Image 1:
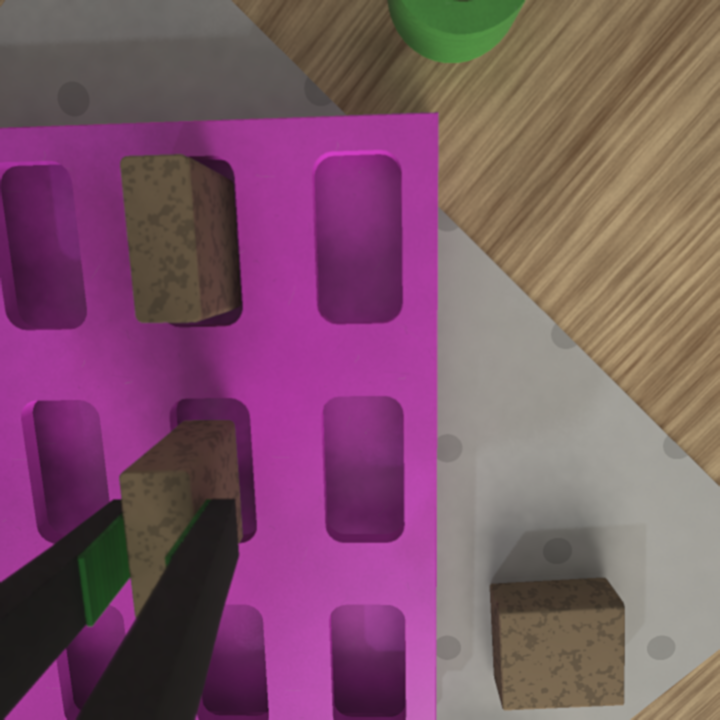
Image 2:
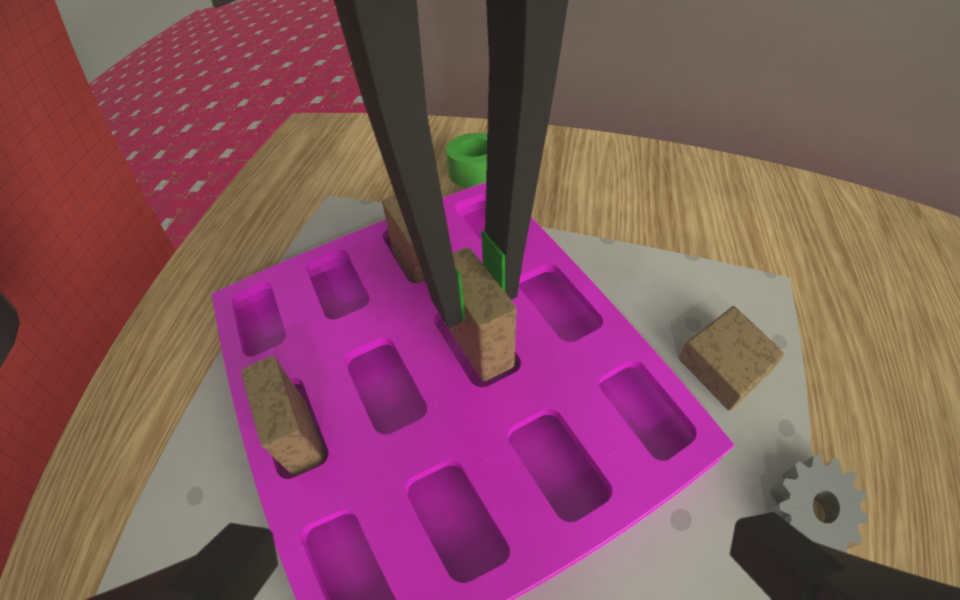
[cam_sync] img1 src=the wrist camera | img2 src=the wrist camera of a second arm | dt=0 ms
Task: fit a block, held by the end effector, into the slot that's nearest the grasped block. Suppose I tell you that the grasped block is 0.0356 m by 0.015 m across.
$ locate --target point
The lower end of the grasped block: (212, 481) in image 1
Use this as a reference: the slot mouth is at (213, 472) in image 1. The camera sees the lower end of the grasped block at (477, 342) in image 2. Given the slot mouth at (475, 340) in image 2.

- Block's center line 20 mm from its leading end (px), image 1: (188, 513)
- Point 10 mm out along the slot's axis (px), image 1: (202, 487)
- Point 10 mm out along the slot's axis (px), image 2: (474, 326)
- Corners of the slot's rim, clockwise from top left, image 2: (429, 315), (474, 295), (526, 366), (477, 391)
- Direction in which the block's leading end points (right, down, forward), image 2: [0.03, 0.63, 0.77]
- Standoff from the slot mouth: 1.2 mm
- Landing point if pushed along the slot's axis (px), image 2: (477, 343)
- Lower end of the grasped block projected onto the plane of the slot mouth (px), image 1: (213, 479)
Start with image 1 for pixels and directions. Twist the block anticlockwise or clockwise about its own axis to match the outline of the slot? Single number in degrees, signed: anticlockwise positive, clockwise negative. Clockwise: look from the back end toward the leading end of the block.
0
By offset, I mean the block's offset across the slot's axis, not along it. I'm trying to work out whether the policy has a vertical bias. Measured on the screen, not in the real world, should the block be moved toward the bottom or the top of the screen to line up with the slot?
Top
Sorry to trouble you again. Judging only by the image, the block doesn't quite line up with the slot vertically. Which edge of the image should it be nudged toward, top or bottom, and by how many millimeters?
Top, 1.9 mm
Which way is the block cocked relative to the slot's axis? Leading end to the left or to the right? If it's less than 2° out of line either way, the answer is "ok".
ok
